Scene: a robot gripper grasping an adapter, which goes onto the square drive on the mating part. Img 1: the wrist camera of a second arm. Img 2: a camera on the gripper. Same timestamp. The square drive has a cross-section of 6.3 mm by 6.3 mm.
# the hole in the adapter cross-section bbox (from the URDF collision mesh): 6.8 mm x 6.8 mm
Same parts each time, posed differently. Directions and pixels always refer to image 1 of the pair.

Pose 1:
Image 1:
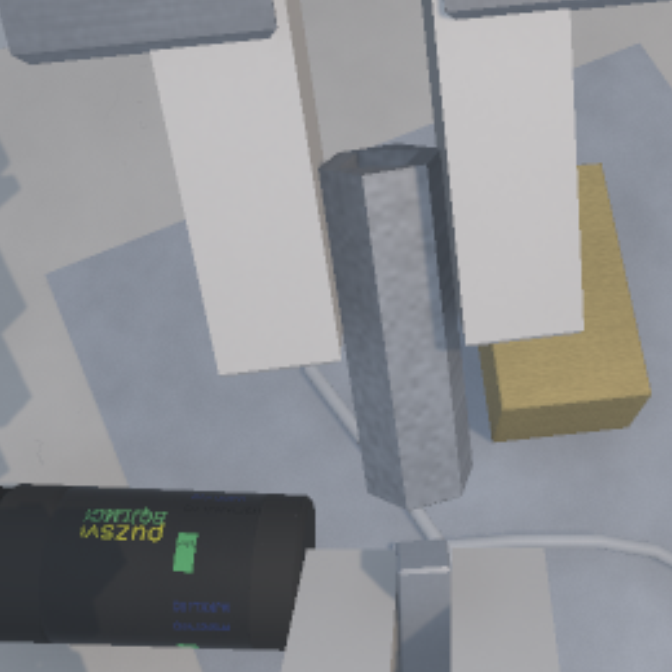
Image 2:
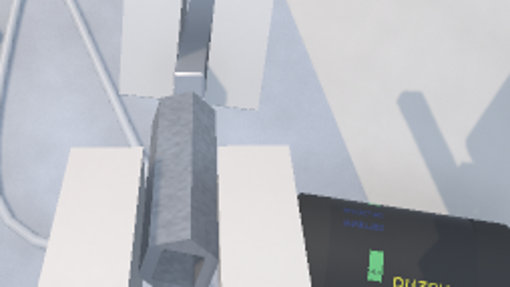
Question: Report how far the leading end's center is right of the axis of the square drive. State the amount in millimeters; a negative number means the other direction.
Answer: 0.0

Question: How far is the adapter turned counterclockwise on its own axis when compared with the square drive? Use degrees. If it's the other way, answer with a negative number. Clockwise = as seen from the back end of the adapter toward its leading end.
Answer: -16.9
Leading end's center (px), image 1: [421, 480]
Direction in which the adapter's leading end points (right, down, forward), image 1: [0.08, 0.91, 0.40]
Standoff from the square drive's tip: 10.2 mm

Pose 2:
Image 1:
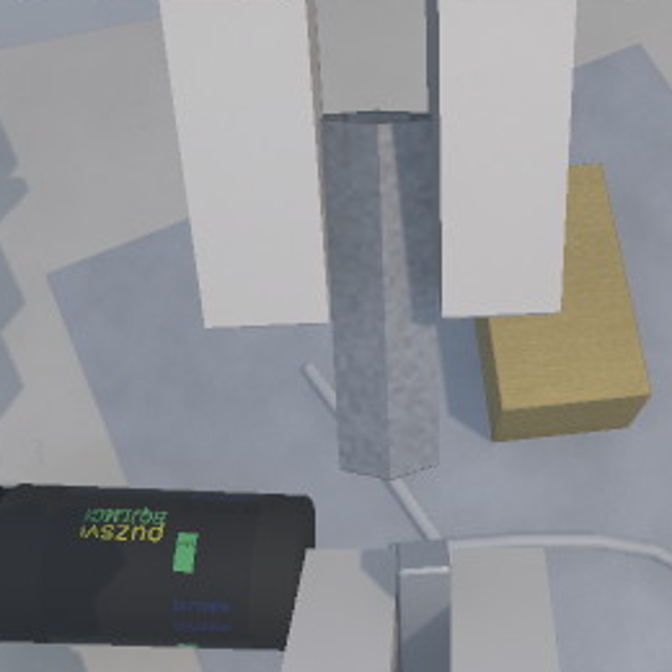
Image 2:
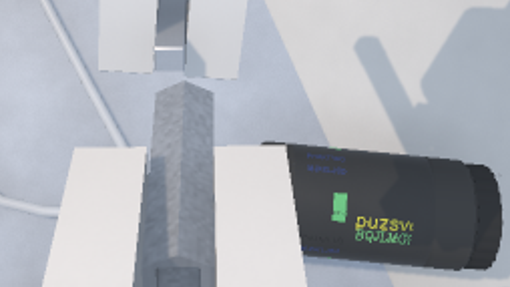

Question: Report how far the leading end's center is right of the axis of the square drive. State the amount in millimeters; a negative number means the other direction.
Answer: -3.6

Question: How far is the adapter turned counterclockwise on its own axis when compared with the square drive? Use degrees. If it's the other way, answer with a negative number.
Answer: 0.0
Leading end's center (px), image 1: [389, 456]
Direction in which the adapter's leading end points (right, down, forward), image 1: [0.00, 0.95, 0.32]
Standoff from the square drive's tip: 13.7 mm

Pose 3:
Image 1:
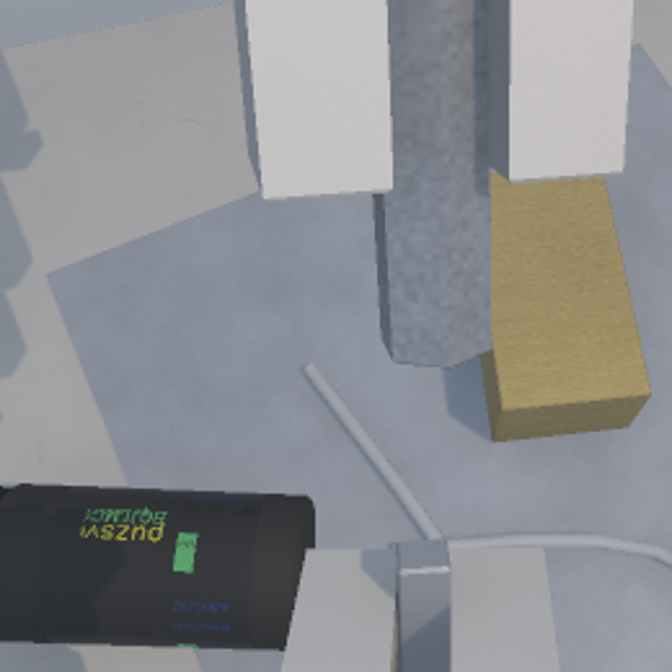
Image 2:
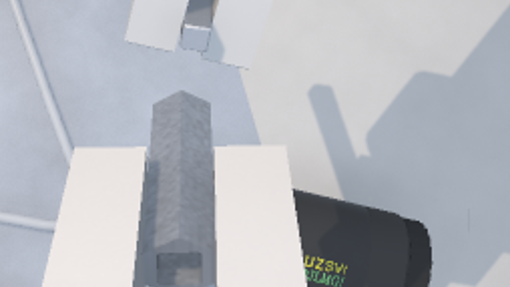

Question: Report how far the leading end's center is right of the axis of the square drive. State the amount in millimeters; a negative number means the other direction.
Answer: 2.0

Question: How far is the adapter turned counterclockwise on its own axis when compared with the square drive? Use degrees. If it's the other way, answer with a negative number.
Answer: 9.9
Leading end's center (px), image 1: [435, 346]
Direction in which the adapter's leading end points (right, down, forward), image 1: [0.01, 0.92, 0.40]
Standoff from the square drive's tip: 26.3 mm

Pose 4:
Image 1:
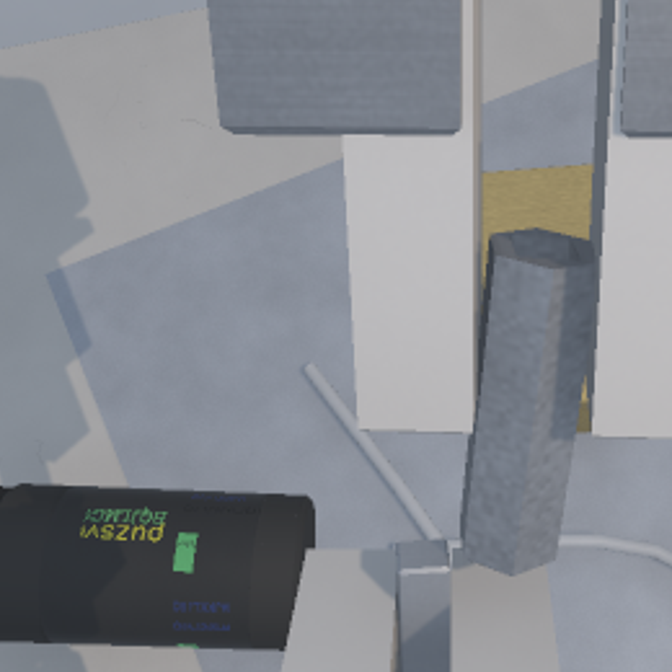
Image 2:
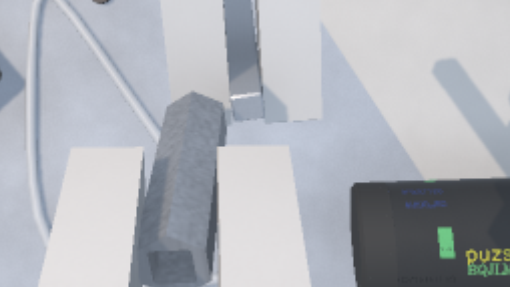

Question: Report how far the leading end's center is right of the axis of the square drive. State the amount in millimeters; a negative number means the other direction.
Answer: 10.0

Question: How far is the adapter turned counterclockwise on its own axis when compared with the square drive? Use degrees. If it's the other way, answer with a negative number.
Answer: -1.9
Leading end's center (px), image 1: [506, 544]
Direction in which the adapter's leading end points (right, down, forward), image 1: [-0.09, 0.91, 0.41]
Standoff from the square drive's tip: 0.7 mm
